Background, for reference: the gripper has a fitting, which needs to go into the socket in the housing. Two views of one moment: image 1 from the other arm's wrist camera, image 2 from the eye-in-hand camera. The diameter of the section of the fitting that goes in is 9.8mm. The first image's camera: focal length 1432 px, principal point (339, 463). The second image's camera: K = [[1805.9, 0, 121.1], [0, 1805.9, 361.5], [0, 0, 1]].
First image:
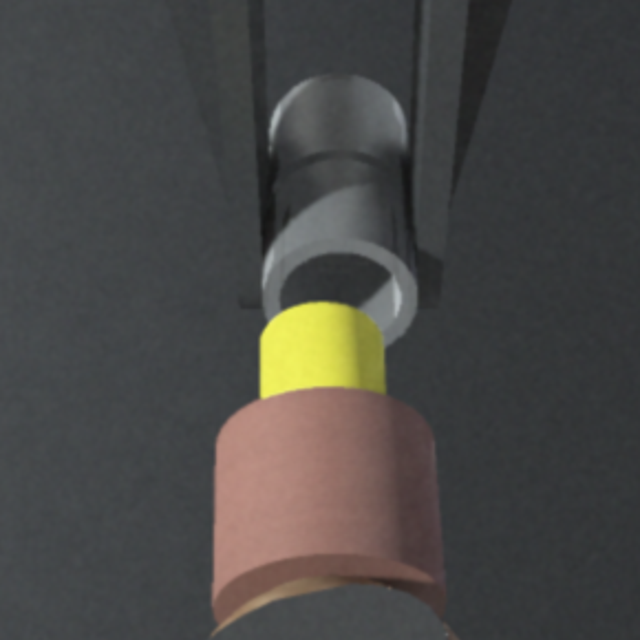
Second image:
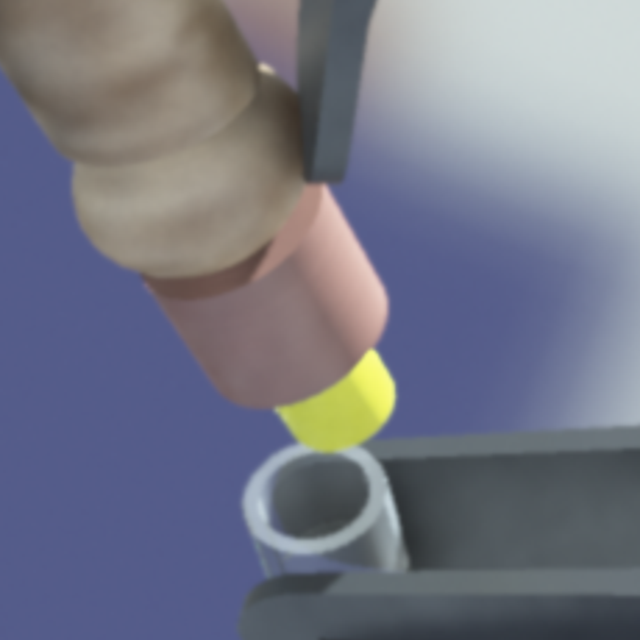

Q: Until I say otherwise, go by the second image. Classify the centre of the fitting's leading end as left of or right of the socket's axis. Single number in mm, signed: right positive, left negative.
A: 5
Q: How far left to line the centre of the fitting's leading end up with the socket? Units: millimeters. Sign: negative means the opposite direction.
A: 5
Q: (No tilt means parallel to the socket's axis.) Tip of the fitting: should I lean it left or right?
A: Left.
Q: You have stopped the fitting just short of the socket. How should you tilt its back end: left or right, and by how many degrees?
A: Right, 11°
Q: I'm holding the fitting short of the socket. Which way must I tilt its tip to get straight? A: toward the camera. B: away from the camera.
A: B
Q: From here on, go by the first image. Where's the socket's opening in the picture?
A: (340, 300)
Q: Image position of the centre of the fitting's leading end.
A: (322, 339)
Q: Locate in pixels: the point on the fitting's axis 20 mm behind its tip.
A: (328, 558)
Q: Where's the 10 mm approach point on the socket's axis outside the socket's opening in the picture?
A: (340, 377)
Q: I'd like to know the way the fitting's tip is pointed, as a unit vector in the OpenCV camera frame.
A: [-0.03, -0.85, 0.53]
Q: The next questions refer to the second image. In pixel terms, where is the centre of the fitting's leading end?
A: (343, 411)
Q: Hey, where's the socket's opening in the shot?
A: (314, 495)
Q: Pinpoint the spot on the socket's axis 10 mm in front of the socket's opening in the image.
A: (291, 425)
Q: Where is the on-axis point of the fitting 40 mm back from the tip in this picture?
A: (139, 80)
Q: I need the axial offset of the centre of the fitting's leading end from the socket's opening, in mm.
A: 10 mm
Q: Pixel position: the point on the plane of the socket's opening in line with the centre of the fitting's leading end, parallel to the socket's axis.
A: (365, 484)
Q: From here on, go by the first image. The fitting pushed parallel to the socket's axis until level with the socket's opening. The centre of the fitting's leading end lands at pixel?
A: (322, 258)
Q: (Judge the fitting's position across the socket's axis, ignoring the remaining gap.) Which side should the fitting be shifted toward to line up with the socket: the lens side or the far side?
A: the far side
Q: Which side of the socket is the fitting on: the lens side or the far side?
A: the lens side
